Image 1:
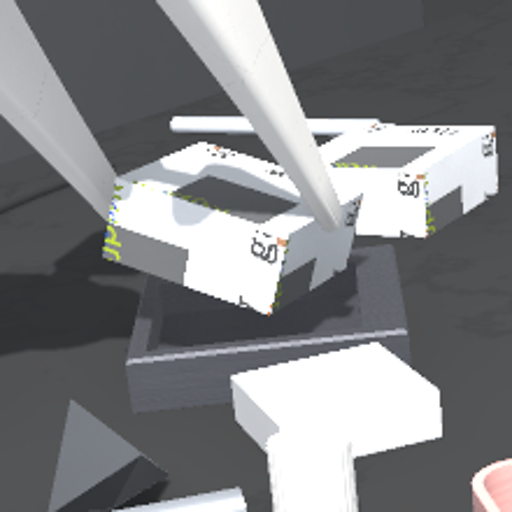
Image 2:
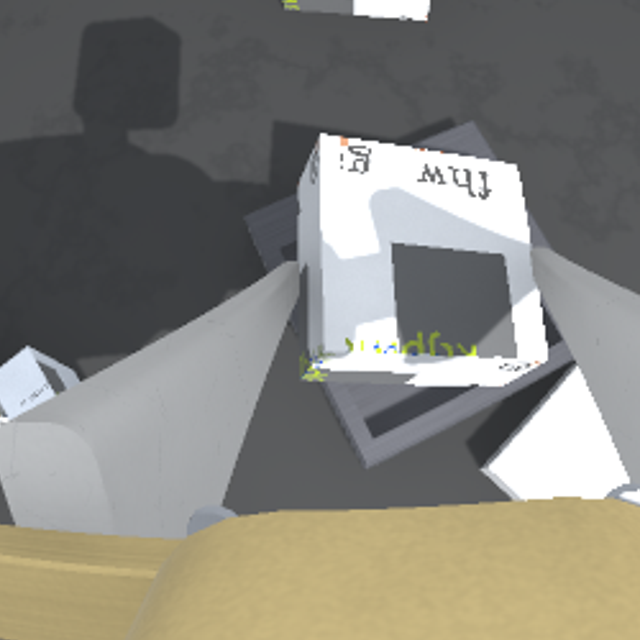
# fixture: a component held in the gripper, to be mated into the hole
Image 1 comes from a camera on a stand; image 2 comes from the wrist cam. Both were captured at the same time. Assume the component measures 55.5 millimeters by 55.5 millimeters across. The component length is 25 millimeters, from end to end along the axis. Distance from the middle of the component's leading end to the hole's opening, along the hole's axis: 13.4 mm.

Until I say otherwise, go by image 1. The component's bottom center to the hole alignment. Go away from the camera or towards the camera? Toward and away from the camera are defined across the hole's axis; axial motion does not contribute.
towards

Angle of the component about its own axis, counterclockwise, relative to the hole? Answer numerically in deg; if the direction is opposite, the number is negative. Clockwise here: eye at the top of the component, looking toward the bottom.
-24

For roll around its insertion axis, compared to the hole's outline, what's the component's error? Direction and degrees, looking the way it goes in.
Clockwise 24°

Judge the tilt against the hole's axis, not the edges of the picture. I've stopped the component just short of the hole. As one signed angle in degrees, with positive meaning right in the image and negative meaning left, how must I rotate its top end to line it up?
-17°

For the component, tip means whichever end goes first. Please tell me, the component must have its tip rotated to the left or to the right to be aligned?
To the right.

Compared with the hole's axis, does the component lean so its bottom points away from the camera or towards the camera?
away

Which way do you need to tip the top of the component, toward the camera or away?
away

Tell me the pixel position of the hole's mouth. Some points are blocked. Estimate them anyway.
(254, 304)

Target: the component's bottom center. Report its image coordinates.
(226, 263)

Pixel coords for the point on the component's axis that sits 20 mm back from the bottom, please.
(239, 199)

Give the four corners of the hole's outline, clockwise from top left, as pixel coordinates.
(159, 284), (355, 261), (362, 327), (145, 351)

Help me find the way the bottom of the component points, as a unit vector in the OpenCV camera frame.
[-0.14, 0.86, 0.50]

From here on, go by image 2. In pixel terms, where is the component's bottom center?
(398, 284)

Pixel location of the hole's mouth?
(421, 294)

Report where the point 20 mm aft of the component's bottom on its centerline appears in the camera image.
(426, 253)

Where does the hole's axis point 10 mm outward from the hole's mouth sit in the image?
(424, 284)

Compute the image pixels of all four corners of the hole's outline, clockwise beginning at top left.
(279, 248), (462, 167), (563, 340), (373, 439)

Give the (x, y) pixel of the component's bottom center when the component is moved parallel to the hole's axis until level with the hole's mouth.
(396, 299)

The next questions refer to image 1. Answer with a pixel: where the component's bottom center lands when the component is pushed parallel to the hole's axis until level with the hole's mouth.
(231, 305)

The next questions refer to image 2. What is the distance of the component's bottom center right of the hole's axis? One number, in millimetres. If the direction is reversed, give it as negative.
-7

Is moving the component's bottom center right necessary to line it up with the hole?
yes
